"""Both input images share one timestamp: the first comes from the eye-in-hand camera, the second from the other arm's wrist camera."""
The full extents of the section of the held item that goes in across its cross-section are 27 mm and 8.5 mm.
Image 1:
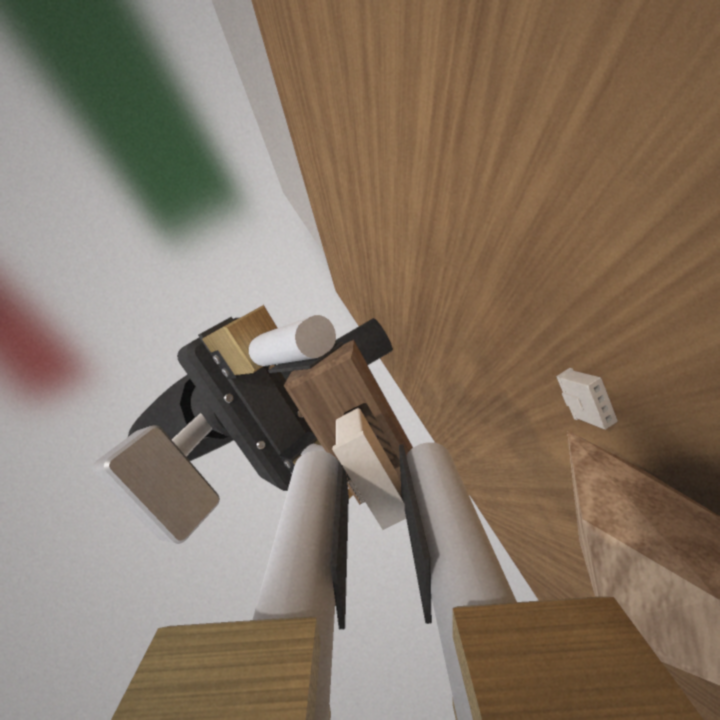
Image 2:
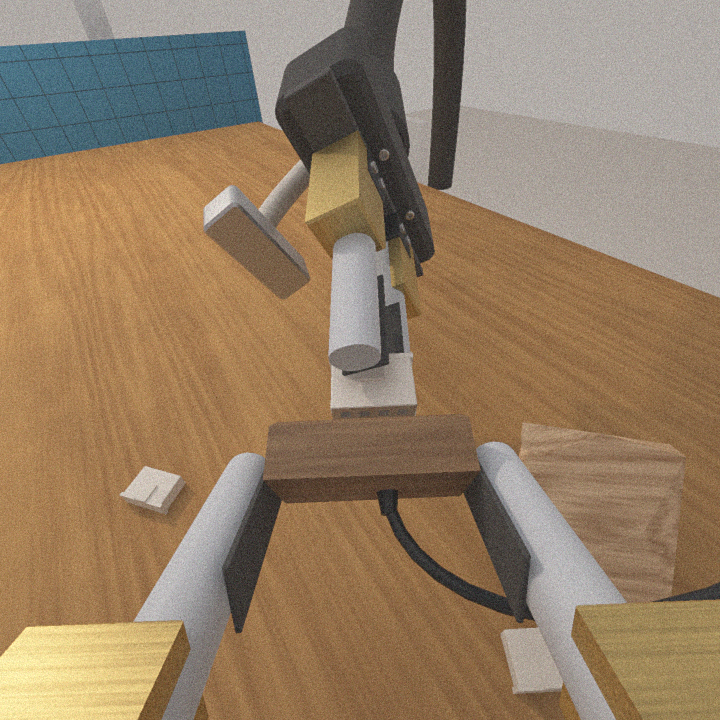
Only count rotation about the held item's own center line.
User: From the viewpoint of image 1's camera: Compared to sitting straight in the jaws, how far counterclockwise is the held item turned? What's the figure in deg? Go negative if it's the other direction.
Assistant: 24
